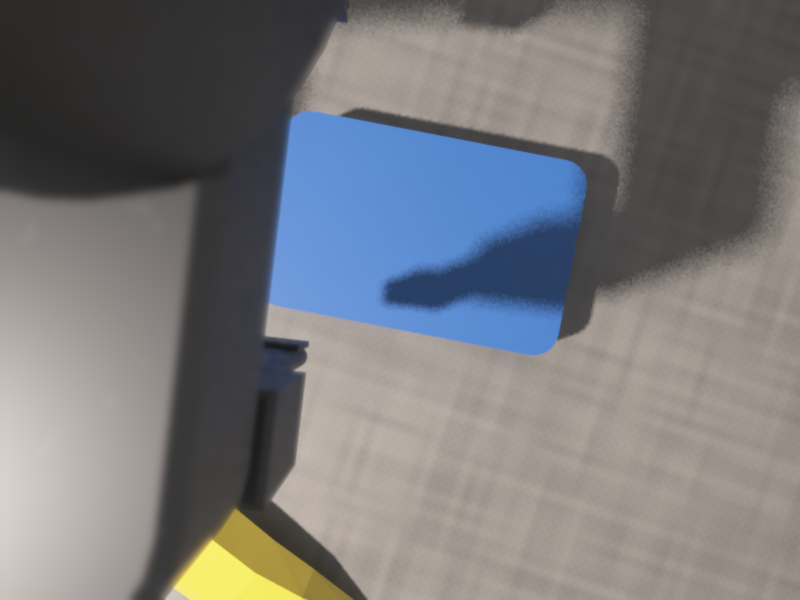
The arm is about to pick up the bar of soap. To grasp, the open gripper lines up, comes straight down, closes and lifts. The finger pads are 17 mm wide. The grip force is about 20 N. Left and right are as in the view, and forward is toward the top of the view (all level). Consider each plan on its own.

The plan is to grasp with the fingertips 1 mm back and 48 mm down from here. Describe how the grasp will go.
The fingers miss it, and close on air.

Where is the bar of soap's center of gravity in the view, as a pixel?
(420, 236)

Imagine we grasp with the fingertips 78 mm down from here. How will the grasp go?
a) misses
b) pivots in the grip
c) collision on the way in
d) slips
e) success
e

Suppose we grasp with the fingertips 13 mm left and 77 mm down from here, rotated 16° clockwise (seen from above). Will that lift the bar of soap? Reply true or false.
false

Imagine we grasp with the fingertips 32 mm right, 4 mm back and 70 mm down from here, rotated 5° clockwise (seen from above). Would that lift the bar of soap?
Yes
